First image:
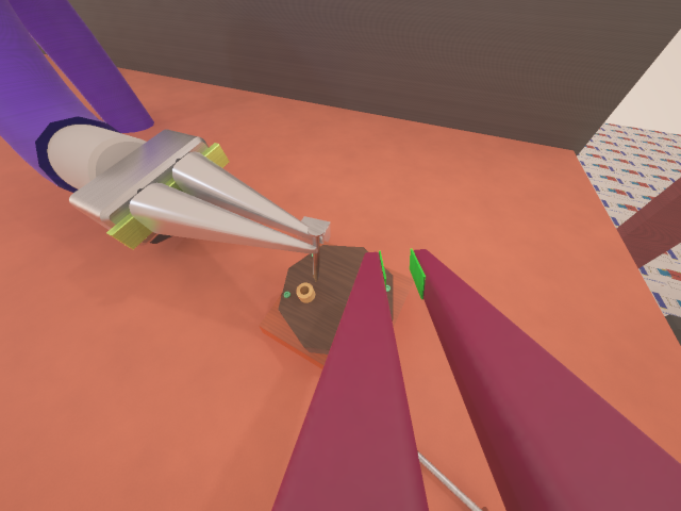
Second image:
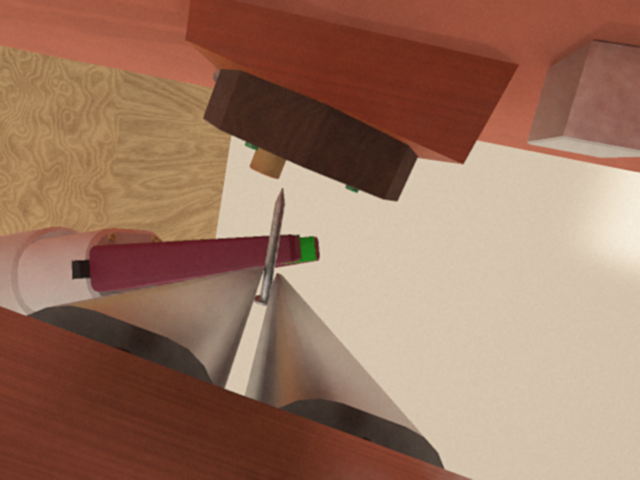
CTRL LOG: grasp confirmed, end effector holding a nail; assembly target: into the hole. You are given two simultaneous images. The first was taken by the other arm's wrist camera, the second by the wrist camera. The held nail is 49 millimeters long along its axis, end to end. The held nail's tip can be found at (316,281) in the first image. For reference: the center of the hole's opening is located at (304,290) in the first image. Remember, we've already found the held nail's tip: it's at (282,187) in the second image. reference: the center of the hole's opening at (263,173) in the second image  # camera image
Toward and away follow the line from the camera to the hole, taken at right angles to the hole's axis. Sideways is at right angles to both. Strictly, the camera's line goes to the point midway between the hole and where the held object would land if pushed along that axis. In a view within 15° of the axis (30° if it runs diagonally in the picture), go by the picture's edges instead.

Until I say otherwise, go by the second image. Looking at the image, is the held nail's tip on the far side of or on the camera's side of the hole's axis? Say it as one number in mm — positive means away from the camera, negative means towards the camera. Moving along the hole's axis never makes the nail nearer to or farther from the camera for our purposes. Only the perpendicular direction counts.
4.7
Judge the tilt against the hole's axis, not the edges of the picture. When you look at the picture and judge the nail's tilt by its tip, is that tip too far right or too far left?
The tip is too far left.
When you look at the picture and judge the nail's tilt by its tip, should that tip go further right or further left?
The tip should go further right.
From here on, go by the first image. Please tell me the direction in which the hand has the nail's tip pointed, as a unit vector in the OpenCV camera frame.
[-0.09, 0.63, 0.77]
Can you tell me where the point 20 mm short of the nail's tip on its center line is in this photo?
(316,263)
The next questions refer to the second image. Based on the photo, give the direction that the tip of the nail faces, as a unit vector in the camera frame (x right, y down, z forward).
[0.18, -0.95, -0.25]
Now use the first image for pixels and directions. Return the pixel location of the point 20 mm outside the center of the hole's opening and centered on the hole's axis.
(298,277)
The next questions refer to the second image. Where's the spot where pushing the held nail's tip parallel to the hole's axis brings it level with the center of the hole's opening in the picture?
(285,181)
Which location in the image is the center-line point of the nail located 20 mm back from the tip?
(274,236)
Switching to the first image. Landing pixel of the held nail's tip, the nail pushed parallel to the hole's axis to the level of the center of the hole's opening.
(316,283)
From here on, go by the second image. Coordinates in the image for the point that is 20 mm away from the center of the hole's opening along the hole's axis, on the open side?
(244,221)
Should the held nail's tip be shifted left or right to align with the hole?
Left
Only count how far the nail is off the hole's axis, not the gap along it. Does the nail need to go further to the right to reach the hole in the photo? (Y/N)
N
